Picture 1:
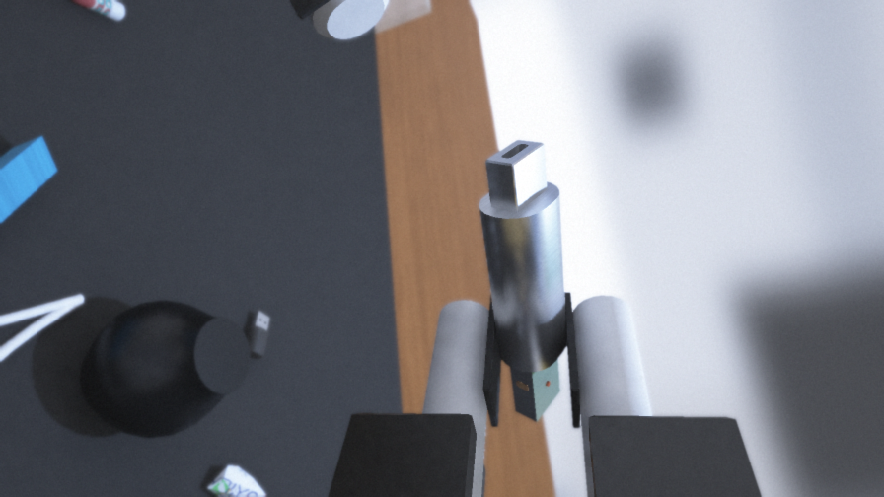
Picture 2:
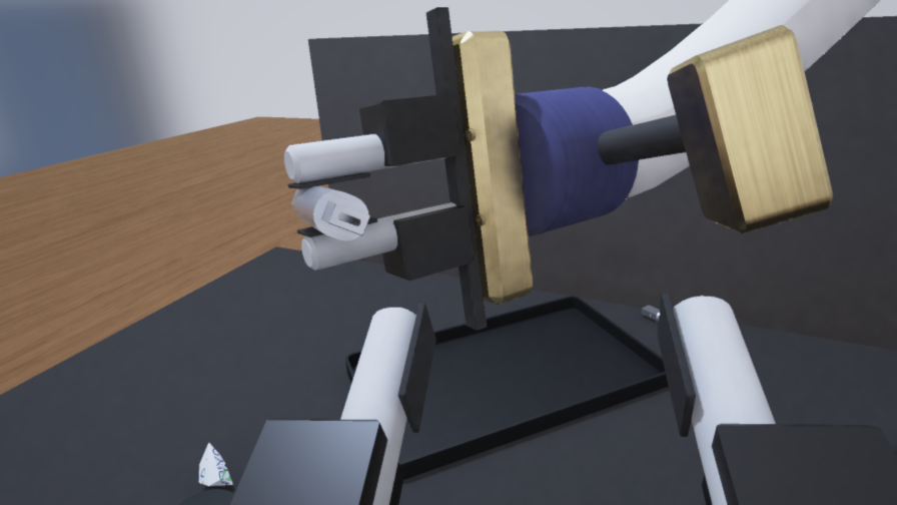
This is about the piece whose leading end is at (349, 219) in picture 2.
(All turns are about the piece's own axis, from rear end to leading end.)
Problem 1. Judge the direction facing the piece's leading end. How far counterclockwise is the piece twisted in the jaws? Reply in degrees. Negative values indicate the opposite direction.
-31.4
